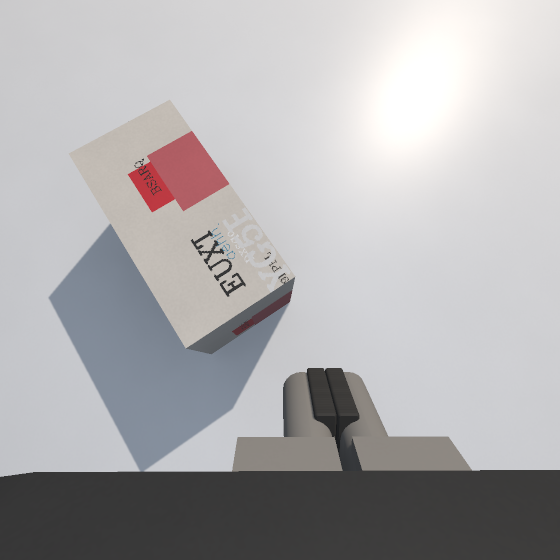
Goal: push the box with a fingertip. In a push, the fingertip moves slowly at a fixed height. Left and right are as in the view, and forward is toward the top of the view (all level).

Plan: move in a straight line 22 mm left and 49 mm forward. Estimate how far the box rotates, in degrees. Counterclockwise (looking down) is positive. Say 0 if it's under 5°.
14
